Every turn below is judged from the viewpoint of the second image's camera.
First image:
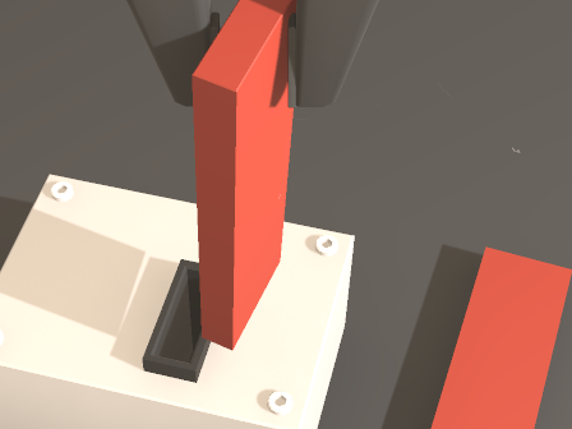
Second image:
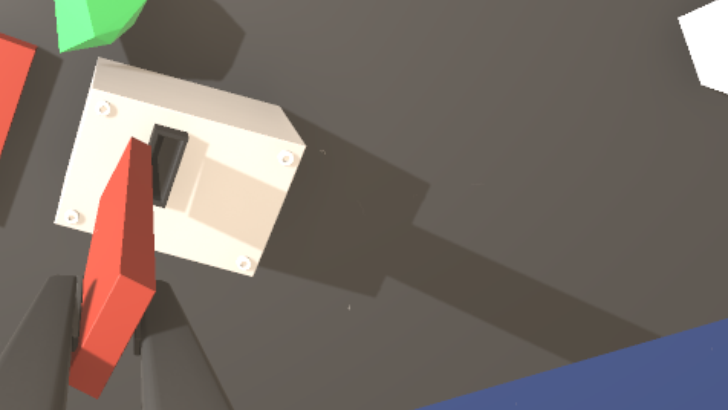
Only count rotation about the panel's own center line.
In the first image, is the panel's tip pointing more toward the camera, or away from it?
Away

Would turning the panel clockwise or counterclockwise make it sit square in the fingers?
Counterclockwise

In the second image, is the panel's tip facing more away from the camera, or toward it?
Away

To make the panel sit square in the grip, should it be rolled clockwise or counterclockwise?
Counterclockwise
